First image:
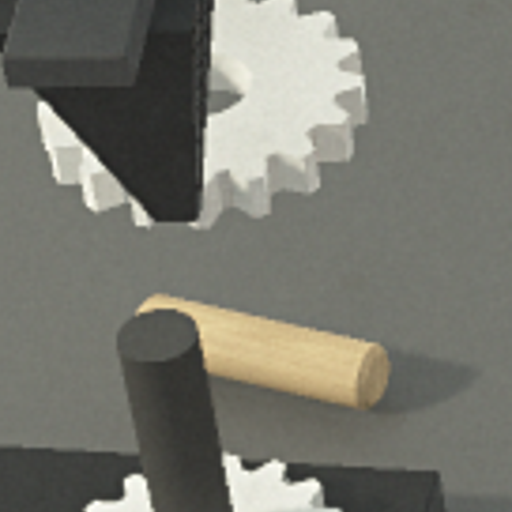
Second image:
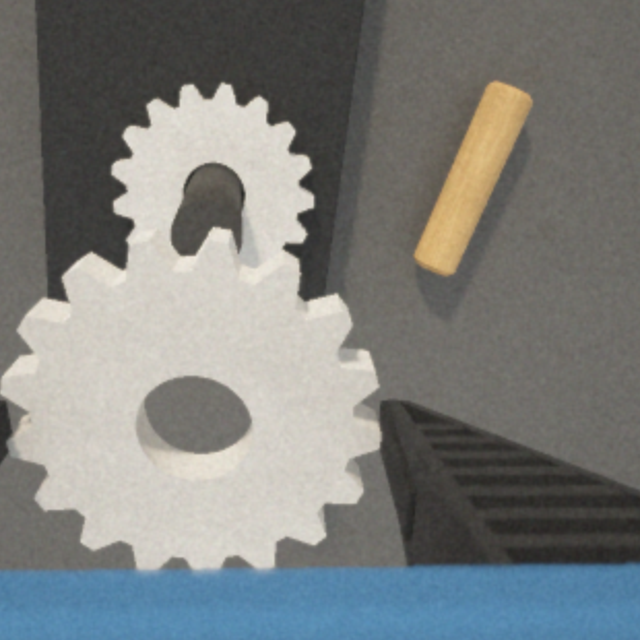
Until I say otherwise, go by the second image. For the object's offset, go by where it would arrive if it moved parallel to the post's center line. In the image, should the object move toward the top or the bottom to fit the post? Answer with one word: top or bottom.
top
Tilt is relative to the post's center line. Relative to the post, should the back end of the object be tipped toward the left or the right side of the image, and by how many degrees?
Toward the right side, 2.7 degrees
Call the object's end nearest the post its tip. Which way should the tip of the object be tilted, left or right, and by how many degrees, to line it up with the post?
Left, 2.7 degrees
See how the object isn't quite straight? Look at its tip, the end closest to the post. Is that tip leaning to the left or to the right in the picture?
Right
